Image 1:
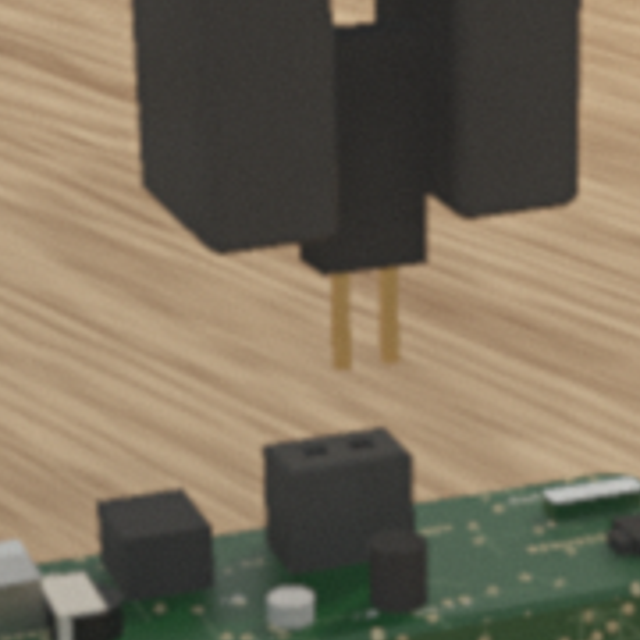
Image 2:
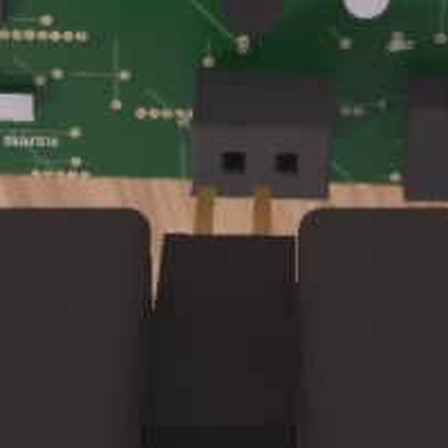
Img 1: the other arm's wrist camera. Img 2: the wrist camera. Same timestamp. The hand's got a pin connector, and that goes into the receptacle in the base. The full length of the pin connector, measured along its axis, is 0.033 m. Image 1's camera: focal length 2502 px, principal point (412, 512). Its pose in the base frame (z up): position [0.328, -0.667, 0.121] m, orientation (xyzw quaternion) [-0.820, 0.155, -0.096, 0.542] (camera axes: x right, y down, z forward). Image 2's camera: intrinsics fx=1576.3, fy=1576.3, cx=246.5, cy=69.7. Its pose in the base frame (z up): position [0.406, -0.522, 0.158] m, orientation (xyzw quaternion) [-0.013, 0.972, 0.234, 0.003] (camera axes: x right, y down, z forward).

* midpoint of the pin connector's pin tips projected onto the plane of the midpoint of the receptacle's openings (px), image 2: (236, 142)
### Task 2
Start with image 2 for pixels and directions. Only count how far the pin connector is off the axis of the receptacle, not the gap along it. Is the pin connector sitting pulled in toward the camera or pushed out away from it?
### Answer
Pulled in toward the camera, 2 mm.
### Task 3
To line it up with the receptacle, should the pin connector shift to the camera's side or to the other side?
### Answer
the other side
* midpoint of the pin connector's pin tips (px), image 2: (234, 193)
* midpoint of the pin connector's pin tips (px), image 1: (365, 364)
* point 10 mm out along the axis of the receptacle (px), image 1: (335, 353)
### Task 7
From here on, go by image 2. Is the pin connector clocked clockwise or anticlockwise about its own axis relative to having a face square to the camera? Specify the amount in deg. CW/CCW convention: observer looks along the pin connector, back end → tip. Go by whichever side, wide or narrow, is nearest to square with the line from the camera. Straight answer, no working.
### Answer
anticlockwise, 3.2°
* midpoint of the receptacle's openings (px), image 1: (337, 447)
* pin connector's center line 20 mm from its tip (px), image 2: (226, 335)
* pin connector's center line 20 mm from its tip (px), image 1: (361, 165)
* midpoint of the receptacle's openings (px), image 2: (260, 163)
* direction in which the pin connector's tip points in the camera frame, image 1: [0.01, 0.94, 0.35]
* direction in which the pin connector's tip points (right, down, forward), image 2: [0.03, -0.50, 0.87]
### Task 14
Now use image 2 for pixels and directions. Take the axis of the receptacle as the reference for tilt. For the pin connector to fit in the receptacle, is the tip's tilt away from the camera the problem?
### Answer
No
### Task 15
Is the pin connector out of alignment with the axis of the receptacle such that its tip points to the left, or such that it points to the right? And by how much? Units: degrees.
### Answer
right, 0.9°
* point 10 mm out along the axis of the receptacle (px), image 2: (260, 220)
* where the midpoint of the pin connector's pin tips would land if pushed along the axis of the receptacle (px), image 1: (367, 451)
